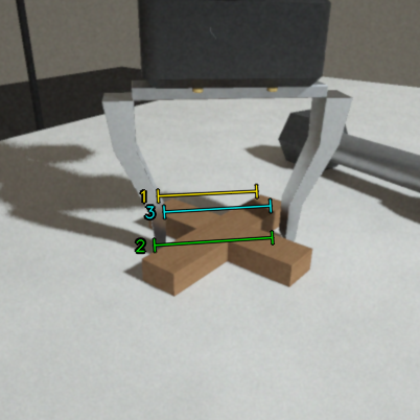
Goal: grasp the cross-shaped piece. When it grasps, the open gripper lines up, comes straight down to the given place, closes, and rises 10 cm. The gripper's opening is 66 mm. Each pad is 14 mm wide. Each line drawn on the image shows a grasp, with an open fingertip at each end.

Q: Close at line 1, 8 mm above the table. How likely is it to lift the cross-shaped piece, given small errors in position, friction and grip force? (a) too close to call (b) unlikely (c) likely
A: b
